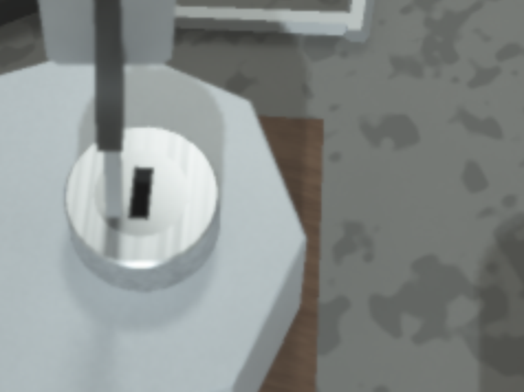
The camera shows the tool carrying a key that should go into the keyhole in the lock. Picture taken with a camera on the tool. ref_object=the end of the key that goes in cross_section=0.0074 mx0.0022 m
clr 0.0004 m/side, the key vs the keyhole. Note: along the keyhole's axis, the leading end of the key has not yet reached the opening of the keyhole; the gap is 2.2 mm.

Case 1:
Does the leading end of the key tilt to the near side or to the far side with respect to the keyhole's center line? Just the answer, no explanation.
Near side
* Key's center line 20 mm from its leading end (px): (111, 120)

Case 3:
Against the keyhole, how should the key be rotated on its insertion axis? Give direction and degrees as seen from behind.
Clockwise 5.9°
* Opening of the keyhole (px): (141, 193)
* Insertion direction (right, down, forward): [0.06, 0.56, 0.83]
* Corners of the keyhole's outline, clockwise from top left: (133, 166), (154, 167), (148, 220), (127, 218)

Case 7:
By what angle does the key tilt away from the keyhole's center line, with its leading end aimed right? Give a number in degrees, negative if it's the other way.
-4.0
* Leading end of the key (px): (114, 205)
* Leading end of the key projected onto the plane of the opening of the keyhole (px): (115, 212)
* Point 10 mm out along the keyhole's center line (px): (137, 159)
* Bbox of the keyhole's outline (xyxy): [127, 166, 154, 220]

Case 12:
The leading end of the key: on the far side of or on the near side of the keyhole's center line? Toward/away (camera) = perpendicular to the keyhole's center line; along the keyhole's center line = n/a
Near side
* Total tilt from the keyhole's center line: 7.0°
